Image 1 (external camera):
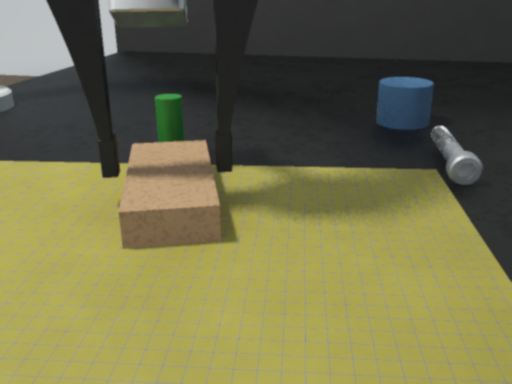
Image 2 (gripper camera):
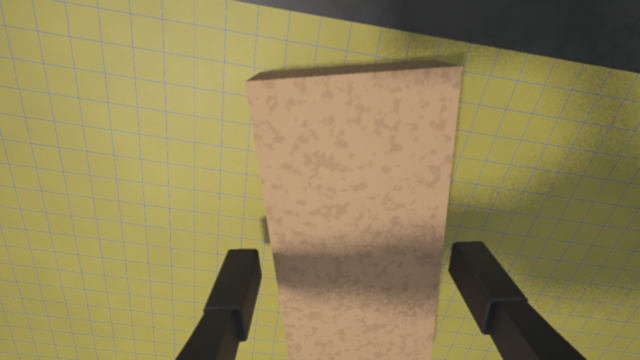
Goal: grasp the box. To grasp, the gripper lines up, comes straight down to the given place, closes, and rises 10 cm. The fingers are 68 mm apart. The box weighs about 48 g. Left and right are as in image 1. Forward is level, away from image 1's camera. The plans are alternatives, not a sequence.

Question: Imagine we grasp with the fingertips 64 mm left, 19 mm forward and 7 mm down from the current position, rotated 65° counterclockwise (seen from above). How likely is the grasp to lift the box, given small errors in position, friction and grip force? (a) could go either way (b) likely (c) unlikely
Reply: c

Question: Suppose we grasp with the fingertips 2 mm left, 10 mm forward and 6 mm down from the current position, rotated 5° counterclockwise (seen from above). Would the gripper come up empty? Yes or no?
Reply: No

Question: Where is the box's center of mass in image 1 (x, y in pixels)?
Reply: (170, 185)

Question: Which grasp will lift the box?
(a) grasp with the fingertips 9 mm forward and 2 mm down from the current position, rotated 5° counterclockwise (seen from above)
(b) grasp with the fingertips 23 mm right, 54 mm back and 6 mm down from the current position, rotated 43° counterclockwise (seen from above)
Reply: (a)

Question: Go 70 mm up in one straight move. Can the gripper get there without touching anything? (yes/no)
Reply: yes

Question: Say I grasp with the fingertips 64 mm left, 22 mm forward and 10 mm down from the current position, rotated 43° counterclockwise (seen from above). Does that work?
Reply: No

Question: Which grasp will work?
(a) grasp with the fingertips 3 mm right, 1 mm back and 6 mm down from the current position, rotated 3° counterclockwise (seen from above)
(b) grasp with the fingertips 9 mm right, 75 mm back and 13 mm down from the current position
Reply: (a)

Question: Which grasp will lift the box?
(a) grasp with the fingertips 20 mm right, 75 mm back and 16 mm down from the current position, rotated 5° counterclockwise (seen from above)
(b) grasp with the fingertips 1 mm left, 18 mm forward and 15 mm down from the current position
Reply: (b)

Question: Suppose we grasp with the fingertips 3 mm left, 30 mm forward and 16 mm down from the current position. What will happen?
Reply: It's held firmly, and lifts cleanly.

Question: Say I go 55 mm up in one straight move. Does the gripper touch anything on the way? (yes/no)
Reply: no

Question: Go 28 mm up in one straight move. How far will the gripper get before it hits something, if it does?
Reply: All the way

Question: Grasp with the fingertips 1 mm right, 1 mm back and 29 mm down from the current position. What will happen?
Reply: A finger hits the table on the way in.

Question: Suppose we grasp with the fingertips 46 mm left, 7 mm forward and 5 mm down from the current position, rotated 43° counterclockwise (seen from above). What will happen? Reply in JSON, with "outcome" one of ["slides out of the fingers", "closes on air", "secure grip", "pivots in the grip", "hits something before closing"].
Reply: {"outcome": "hits something before closing"}
